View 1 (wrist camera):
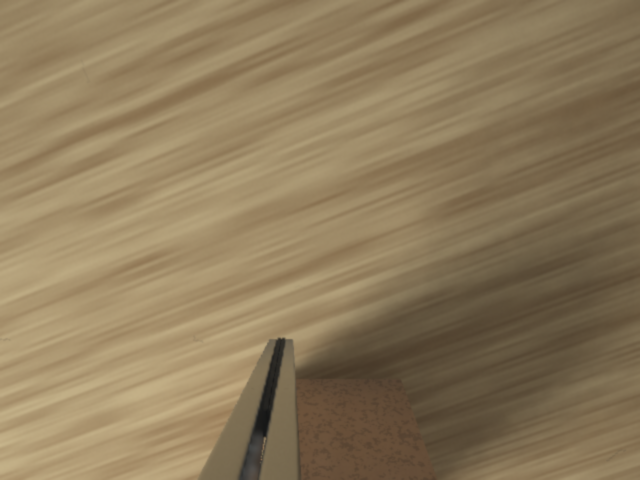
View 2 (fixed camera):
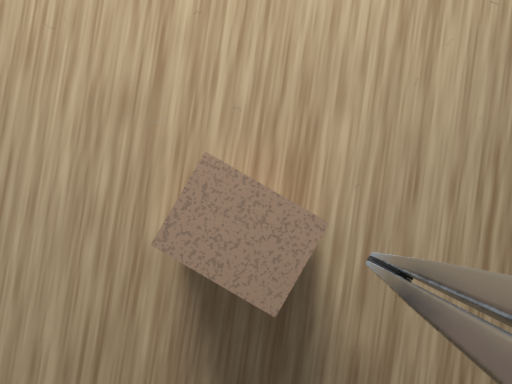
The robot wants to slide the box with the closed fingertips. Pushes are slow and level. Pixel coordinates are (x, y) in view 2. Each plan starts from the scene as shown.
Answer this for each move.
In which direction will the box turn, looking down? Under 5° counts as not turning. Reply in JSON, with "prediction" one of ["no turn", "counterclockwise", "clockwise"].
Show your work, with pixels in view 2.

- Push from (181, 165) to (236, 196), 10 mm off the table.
Center of mass: (242, 228)
Looking along the push, its line passes 13 mm left of the center of mass.
Pushing on the left turns it clockwise.
Answer: {"prediction": "clockwise"}

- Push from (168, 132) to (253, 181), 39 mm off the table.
Center of mass: (242, 228)
Looking along the push, its line passes 24 mm left of the center of mass.
Pushing on the left turns it clockwise.
Answer: {"prediction": "clockwise"}
